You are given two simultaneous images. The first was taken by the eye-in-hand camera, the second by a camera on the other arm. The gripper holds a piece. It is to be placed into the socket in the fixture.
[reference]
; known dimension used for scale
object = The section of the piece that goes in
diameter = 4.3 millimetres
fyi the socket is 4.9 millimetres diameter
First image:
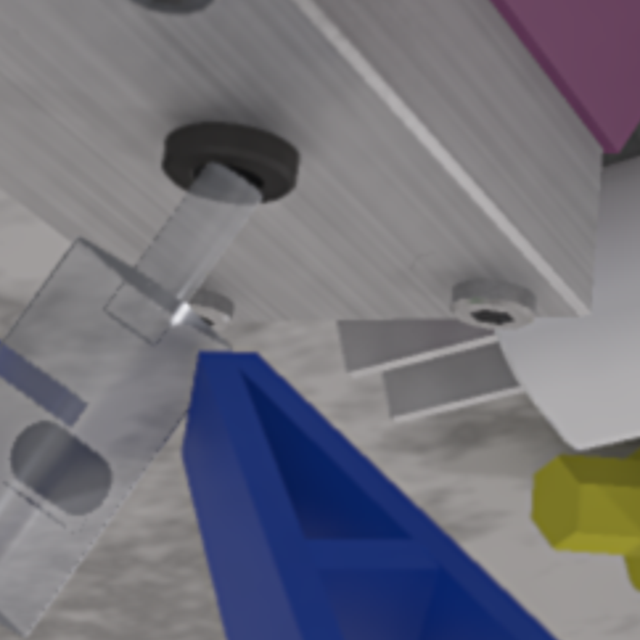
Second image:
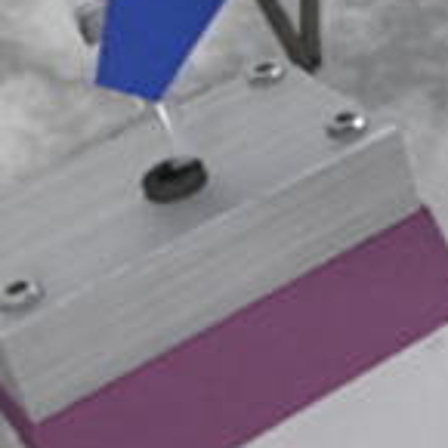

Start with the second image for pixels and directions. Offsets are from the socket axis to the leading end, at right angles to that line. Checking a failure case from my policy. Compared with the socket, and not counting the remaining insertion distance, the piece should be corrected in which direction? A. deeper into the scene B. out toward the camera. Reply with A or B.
A
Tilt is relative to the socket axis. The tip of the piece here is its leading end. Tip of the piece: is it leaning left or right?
Right.
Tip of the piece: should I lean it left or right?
Left.
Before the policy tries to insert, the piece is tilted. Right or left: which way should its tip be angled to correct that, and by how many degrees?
Left, 5 degrees
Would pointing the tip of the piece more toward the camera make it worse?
Yes
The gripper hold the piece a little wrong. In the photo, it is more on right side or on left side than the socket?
Right side
